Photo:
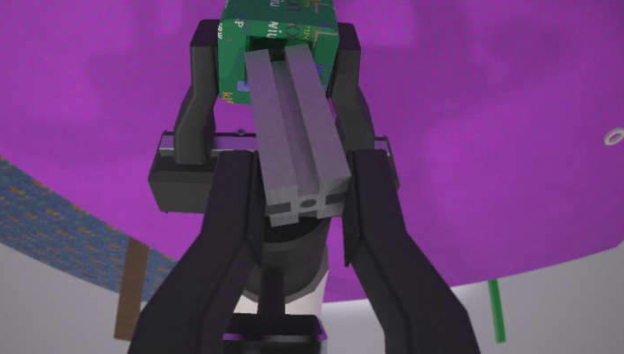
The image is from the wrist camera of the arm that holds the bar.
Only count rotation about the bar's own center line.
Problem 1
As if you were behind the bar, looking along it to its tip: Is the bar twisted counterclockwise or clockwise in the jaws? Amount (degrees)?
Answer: 0°
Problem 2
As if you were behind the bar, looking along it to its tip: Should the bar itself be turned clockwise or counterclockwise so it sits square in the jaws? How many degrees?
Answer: 0°
